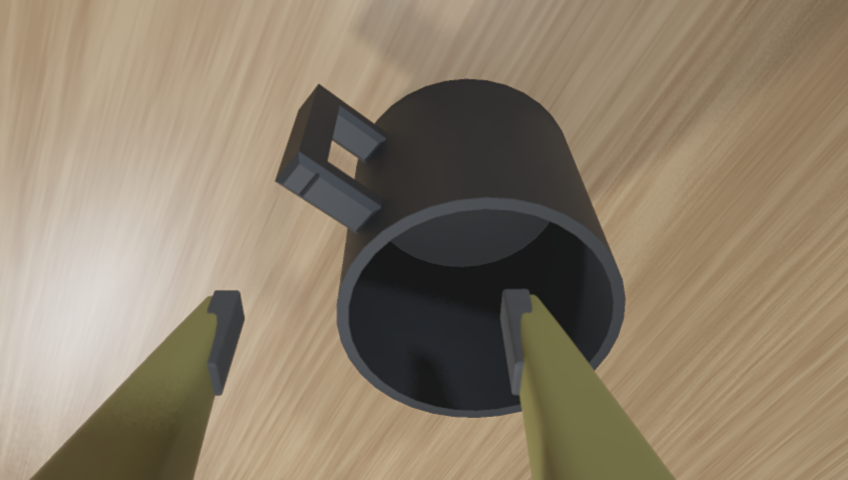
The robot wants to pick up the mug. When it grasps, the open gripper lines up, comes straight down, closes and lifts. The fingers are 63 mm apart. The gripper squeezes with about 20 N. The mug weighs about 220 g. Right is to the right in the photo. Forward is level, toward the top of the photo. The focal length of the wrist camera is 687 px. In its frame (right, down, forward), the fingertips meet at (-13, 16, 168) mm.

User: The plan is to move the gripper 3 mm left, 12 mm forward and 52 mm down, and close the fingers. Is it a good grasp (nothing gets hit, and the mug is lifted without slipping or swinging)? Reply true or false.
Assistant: false
